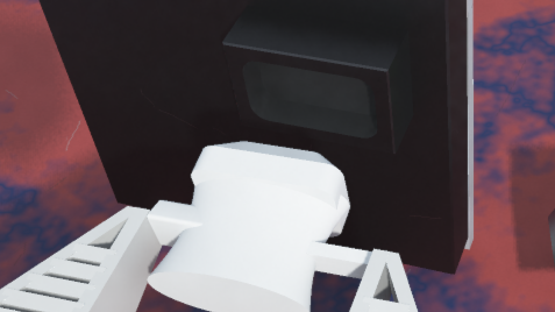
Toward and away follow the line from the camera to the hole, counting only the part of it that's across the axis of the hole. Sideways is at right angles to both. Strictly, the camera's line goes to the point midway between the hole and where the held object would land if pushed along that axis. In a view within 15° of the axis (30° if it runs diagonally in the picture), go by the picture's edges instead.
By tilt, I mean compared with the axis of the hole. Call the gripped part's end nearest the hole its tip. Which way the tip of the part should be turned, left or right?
It should be turned to the right.
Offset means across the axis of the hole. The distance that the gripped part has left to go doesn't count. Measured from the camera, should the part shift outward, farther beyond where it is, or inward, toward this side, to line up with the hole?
Outward
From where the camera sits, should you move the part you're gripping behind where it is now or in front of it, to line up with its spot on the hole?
Behind
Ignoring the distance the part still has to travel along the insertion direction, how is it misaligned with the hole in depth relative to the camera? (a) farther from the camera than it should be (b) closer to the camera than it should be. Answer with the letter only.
b
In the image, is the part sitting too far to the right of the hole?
Yes
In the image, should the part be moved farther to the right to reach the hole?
No
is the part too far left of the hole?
no
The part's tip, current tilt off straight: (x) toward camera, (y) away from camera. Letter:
x
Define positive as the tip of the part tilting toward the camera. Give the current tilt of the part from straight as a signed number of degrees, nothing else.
5
